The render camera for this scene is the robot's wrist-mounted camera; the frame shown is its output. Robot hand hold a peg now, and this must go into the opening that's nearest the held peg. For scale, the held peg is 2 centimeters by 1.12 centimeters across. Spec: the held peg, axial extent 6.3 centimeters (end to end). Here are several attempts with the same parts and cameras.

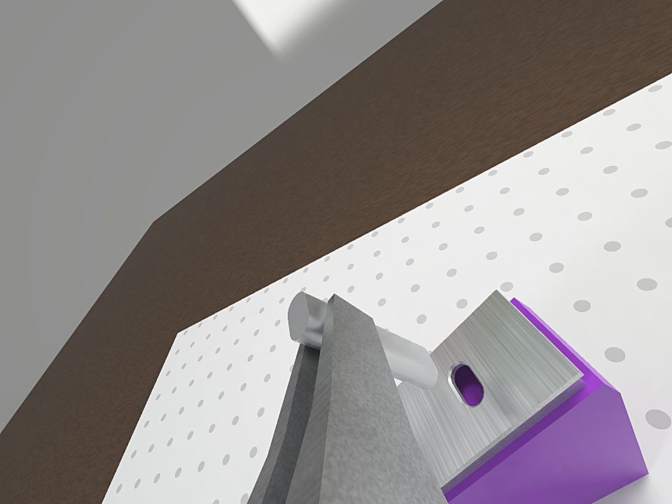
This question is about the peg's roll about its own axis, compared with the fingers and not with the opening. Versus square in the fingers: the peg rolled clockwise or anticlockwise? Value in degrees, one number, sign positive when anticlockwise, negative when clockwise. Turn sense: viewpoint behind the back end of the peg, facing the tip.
0
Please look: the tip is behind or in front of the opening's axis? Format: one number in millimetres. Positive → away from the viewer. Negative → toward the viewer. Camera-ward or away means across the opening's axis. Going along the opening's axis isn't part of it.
0
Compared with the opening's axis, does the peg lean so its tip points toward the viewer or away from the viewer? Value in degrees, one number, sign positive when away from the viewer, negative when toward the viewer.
0
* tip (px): (422, 366)

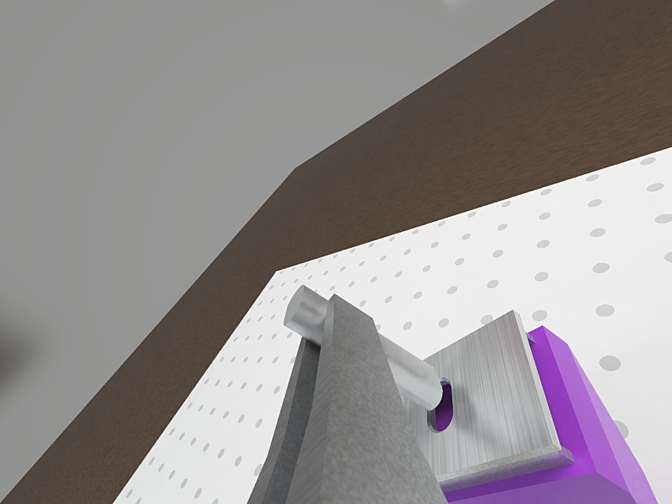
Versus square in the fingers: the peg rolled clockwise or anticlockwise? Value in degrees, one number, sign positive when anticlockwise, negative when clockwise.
1
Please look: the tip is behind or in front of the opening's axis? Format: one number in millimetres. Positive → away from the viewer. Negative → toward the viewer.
-1
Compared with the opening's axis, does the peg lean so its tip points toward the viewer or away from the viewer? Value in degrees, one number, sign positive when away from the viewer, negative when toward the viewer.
0
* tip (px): (428, 387)

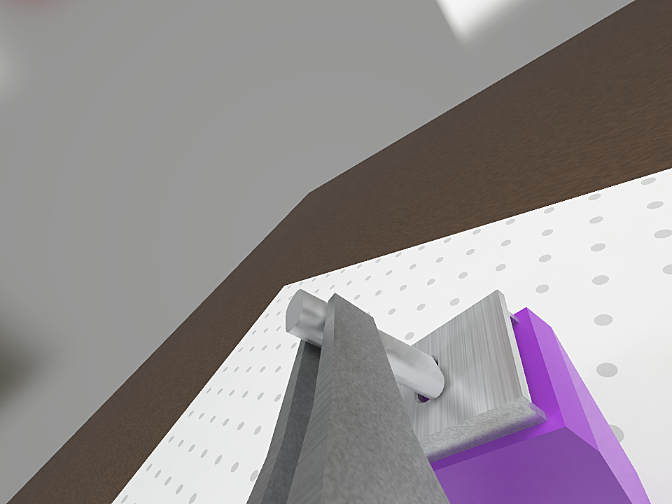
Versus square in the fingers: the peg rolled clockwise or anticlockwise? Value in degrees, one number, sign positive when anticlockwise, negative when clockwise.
5
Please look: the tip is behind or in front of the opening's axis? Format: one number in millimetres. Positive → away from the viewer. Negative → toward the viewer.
-5
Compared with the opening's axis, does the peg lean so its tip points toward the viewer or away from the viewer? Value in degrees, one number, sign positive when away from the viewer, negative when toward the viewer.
8
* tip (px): (429, 376)

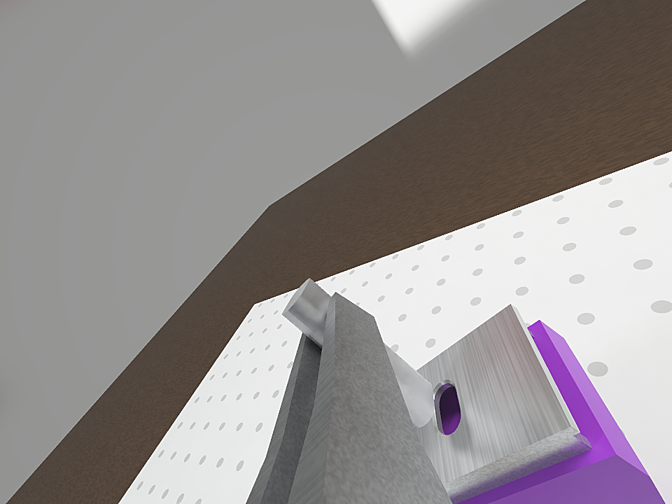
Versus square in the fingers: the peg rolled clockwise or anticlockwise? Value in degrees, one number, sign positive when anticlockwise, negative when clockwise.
-6
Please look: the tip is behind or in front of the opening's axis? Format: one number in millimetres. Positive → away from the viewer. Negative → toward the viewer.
1
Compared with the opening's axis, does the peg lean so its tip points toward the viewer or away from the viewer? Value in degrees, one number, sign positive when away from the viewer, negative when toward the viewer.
-4
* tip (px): (422, 403)

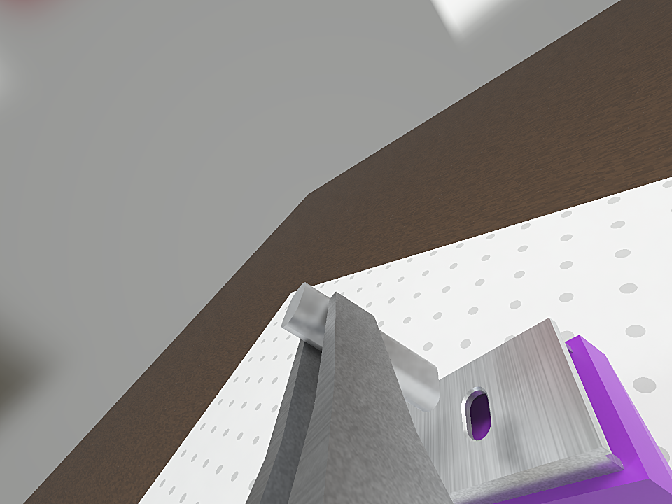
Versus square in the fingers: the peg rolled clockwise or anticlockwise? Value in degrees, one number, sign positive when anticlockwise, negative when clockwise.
-15
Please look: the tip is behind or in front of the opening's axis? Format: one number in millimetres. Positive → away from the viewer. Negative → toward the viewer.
2
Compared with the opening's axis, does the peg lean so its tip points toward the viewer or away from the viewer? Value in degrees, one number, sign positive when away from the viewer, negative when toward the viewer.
4
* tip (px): (428, 387)

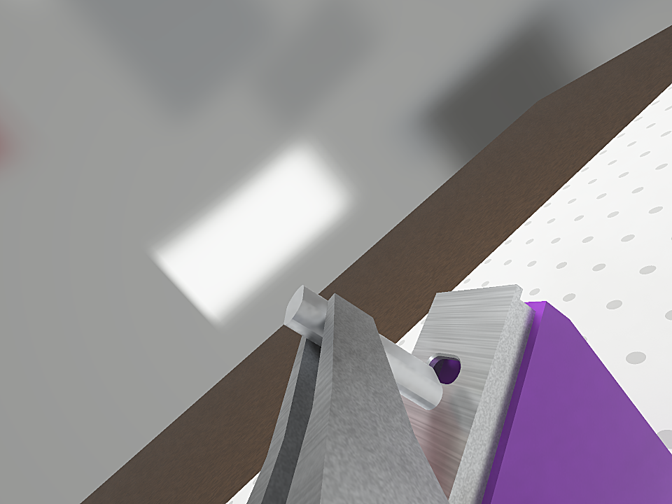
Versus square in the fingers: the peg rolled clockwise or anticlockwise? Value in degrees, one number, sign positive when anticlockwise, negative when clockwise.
4
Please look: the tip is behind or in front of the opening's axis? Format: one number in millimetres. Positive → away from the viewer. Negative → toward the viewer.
-11
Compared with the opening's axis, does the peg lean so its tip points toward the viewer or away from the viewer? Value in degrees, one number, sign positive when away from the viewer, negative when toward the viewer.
0
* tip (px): (428, 387)

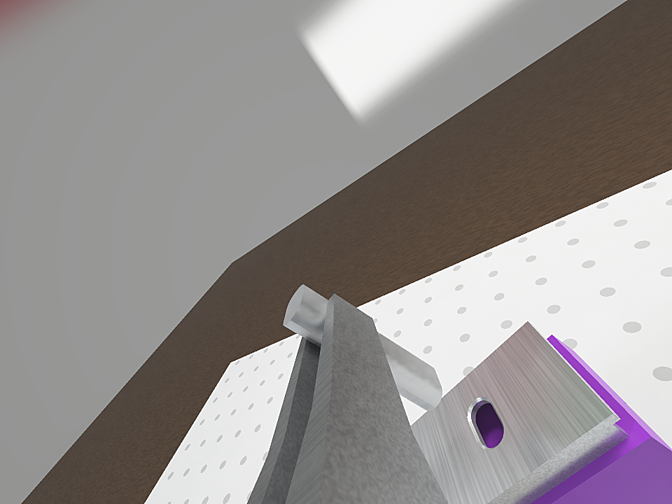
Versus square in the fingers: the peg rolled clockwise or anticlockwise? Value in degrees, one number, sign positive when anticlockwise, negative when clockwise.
0
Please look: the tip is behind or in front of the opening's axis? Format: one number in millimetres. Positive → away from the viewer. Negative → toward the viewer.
0
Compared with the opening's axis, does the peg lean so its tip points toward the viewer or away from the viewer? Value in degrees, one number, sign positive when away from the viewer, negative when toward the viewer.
0
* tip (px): (428, 387)
